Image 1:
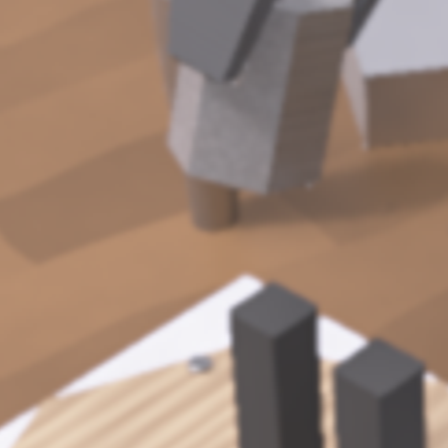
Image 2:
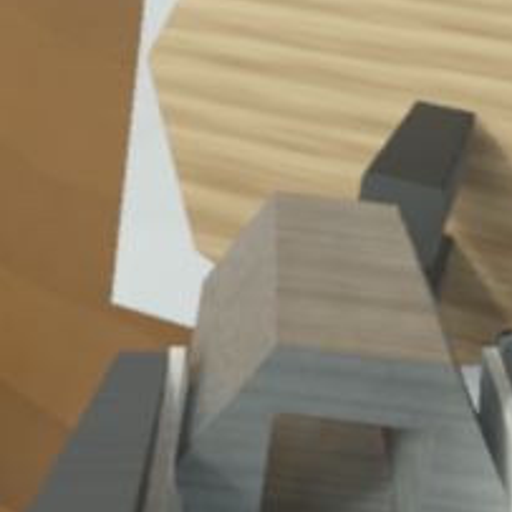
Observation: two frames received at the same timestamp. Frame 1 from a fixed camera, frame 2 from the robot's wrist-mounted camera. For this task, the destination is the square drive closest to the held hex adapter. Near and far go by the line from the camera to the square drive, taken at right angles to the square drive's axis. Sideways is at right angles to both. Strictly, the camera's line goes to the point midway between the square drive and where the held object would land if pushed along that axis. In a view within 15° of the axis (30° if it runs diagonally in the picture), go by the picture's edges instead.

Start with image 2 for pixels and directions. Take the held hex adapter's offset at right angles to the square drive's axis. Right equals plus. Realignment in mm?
3.7 mm
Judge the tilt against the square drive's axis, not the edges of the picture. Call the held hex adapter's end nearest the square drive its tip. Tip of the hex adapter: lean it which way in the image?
Right
